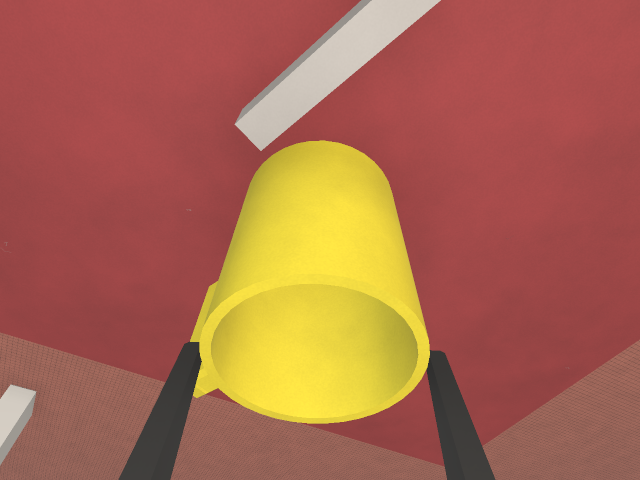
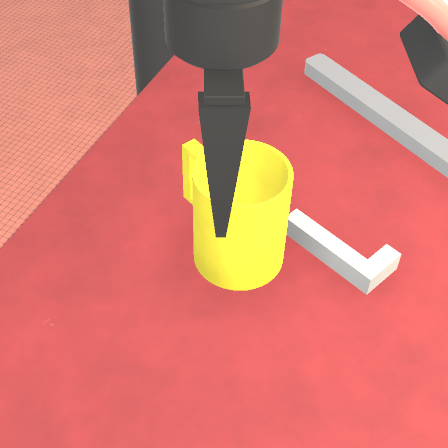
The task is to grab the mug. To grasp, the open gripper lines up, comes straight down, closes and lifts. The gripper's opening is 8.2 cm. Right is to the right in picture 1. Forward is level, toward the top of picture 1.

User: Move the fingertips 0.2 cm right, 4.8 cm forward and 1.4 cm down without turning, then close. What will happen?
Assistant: It slips out as the fingers close.

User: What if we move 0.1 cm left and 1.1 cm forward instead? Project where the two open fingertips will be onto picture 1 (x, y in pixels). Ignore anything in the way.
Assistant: [195, 325] and [427, 334]

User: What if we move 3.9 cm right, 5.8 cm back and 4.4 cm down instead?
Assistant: [313, 354] and [466, 359]
